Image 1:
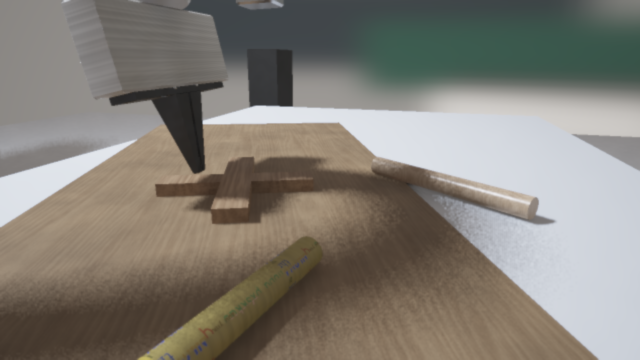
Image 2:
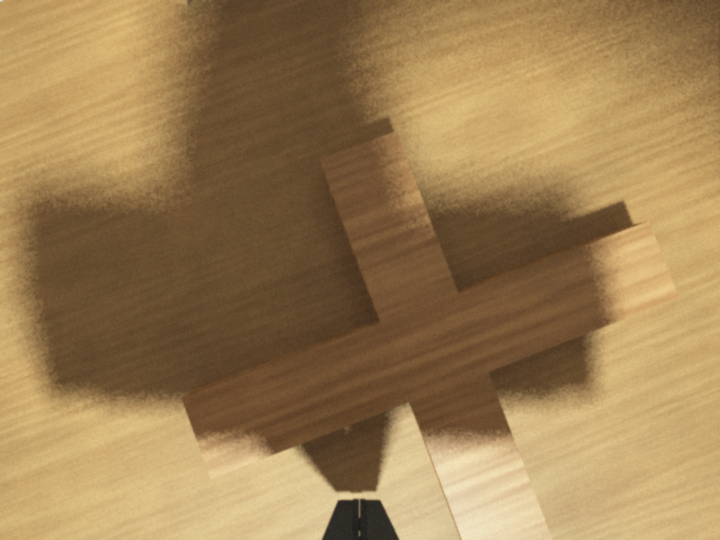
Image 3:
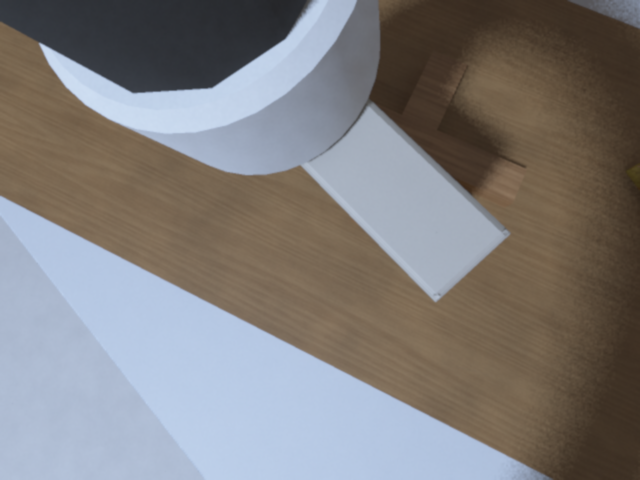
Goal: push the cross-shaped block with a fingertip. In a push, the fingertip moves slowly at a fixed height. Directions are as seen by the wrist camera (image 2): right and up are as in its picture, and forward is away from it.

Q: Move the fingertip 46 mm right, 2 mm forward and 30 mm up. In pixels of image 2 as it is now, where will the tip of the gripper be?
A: [515, 398]

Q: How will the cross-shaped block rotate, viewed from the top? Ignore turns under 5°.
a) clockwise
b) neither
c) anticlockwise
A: c
